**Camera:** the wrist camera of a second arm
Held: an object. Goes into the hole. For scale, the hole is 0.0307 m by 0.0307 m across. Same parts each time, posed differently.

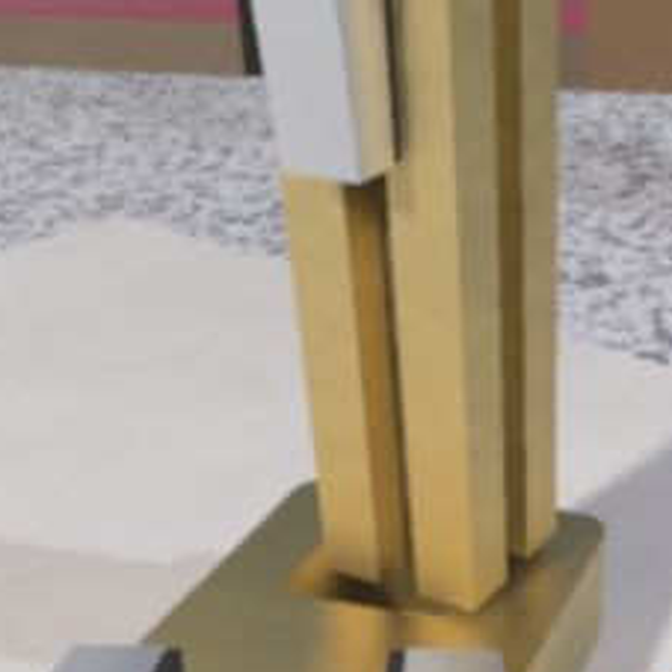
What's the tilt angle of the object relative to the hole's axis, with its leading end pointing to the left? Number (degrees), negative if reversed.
-1
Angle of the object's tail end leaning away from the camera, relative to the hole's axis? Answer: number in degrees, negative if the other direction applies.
-3
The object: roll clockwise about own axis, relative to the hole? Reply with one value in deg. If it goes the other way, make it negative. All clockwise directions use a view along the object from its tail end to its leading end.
11
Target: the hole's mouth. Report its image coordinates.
[392, 563]
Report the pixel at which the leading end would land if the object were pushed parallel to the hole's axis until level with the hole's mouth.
[444, 557]

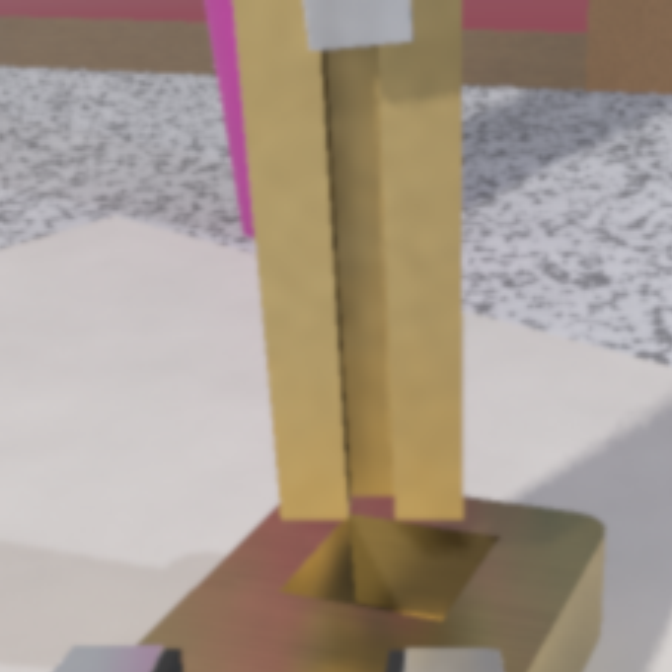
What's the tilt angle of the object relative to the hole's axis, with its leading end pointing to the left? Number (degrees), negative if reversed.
1
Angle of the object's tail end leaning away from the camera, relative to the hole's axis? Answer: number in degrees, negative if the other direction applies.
0
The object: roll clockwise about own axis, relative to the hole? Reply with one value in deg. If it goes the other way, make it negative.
-20
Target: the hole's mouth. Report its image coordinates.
[392, 563]
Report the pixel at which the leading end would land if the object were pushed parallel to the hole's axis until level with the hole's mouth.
[381, 559]

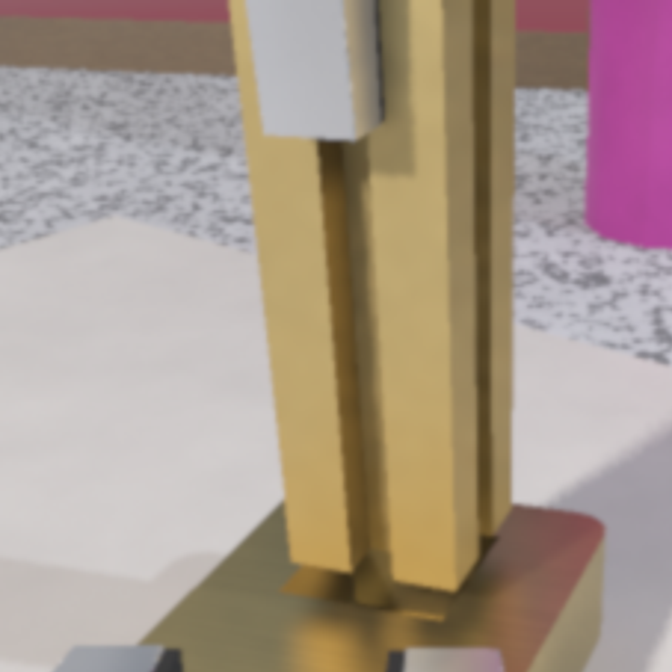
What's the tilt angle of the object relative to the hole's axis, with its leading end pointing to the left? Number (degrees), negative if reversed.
0
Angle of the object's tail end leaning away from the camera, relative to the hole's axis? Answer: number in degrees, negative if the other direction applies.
-1
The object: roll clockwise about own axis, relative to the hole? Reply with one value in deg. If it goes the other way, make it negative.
0
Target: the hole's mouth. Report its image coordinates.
[392, 563]
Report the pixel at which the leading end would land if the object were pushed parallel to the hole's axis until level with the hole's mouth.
[406, 565]

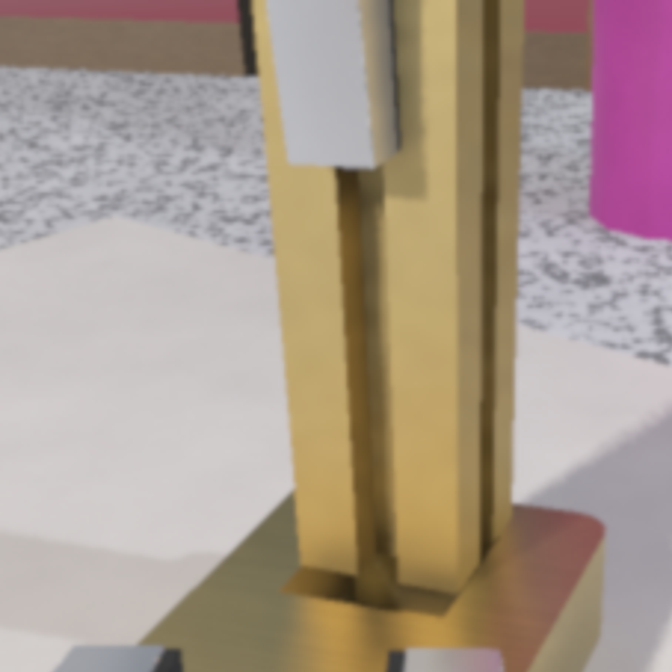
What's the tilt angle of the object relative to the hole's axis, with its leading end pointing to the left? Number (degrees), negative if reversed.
1
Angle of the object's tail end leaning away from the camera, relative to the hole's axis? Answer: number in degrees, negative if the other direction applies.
-1
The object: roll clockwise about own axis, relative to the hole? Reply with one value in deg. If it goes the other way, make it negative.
0
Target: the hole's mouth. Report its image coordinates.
[392, 563]
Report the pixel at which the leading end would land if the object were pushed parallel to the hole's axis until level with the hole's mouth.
[409, 542]

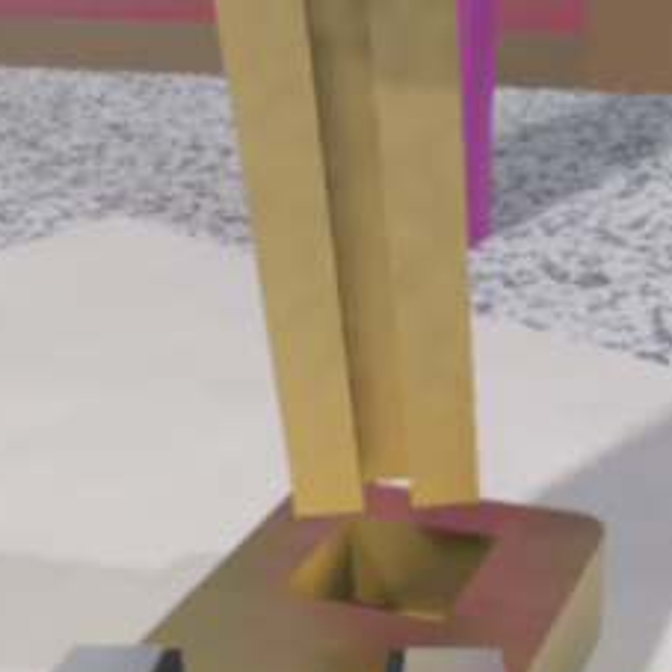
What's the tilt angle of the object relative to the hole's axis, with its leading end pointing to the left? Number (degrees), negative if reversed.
-2
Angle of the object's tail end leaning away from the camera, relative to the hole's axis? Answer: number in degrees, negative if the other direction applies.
-6
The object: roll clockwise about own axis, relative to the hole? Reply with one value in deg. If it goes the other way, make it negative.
-24
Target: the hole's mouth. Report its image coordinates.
[392, 563]
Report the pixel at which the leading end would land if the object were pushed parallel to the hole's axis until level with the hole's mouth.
[391, 563]

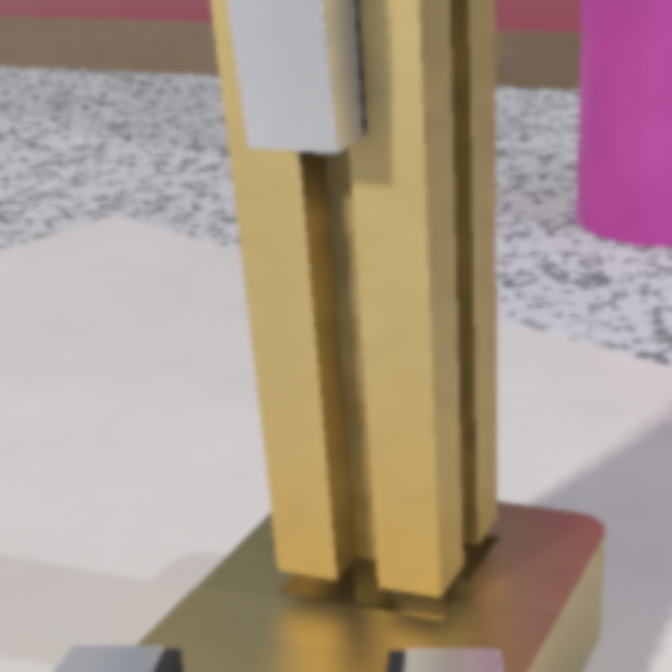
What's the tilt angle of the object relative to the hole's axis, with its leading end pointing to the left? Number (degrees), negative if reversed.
0
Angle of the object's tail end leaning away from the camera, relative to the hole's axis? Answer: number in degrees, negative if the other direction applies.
0
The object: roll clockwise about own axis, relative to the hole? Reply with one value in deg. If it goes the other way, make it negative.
0
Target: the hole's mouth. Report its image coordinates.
[392, 563]
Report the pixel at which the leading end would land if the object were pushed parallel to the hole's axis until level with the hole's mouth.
[392, 563]
